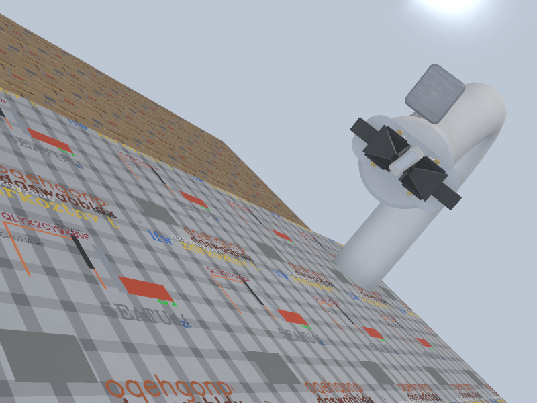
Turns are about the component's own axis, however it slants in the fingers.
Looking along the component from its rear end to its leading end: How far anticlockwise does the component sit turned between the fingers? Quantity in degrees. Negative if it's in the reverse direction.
14

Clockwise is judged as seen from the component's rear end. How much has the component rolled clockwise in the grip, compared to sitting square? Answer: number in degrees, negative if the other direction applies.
-14

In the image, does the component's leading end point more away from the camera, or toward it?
Toward

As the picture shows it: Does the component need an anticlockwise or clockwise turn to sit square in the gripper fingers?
Anticlockwise

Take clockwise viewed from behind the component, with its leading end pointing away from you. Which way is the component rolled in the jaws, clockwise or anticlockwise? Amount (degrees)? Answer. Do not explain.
Anticlockwise, 14 degrees
